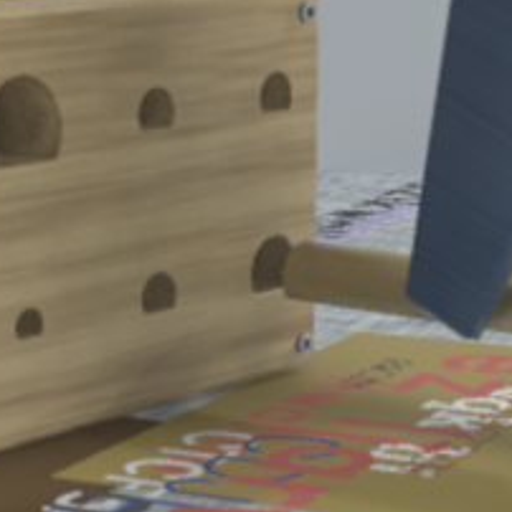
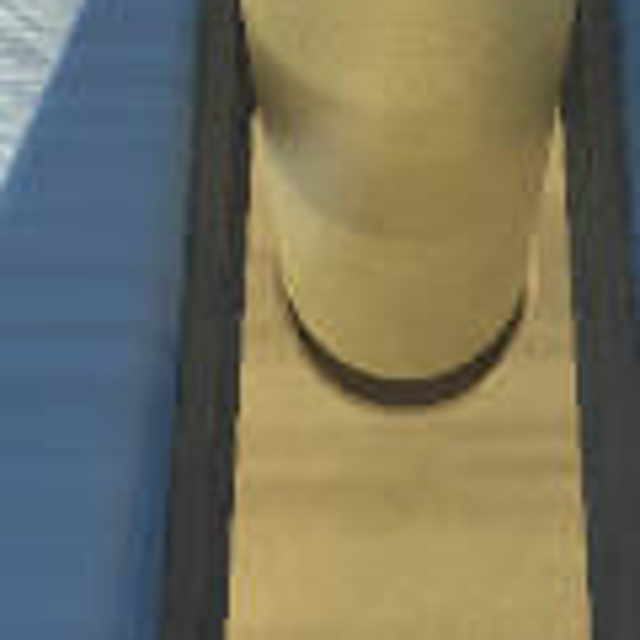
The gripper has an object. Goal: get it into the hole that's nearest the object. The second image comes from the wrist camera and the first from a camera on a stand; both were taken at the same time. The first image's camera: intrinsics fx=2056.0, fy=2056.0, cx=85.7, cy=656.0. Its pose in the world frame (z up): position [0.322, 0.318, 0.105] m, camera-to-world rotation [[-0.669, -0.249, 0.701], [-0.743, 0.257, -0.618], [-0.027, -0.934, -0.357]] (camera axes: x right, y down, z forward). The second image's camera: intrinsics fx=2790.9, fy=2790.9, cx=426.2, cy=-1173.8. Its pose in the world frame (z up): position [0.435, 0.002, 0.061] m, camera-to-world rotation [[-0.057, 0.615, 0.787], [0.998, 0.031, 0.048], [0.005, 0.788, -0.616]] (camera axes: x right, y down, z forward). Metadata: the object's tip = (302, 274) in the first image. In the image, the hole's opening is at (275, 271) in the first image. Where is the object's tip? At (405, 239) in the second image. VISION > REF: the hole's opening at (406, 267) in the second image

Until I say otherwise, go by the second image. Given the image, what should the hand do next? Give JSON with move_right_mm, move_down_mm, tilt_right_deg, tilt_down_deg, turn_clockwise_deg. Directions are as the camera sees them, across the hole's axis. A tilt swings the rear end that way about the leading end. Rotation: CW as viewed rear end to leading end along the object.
{"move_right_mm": 0.1, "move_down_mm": 0.0, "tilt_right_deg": 0, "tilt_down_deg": 0, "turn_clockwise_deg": 0}

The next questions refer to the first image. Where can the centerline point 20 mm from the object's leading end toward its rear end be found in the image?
(381, 286)

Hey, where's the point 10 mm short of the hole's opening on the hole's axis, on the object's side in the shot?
(313, 276)

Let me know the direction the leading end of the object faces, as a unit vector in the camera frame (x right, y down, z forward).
[-0.70, -0.24, 0.67]

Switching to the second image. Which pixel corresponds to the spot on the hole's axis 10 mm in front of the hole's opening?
(407, 228)

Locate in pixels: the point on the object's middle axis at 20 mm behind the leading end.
(406, 151)

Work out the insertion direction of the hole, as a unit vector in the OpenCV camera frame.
[-0.01, 0.62, 0.79]

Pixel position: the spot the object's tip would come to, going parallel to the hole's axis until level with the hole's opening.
(404, 266)

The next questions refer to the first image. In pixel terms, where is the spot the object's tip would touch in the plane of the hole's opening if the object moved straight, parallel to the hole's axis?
(275, 271)

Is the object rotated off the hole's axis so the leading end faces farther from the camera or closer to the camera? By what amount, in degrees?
0 deg

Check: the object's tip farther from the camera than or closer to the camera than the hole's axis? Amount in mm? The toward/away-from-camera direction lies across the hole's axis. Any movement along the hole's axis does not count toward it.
0 mm
